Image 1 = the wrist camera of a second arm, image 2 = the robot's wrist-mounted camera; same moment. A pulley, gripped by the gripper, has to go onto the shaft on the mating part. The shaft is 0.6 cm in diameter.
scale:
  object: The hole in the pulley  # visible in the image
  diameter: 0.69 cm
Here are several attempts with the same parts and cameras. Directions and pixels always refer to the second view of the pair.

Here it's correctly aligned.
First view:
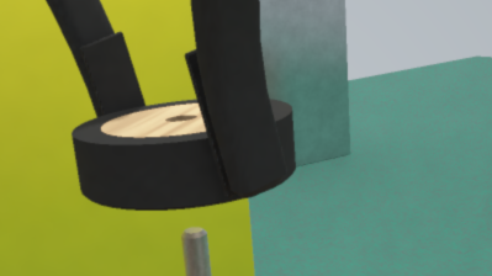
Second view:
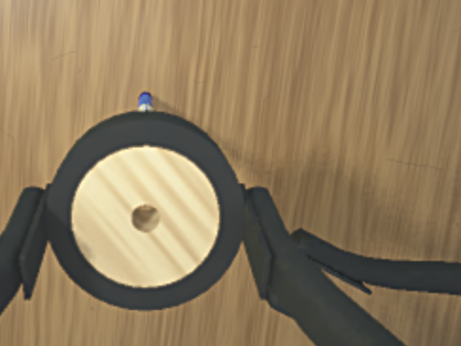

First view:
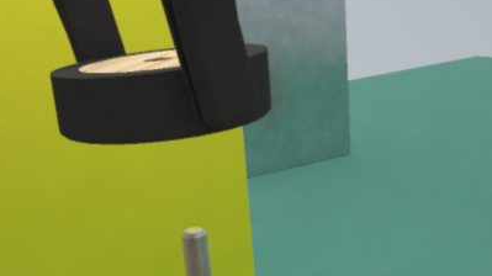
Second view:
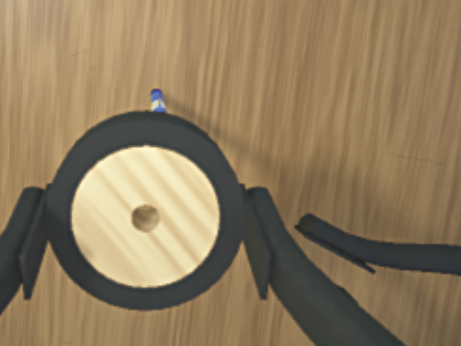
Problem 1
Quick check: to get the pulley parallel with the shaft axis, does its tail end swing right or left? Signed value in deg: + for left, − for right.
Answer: 0
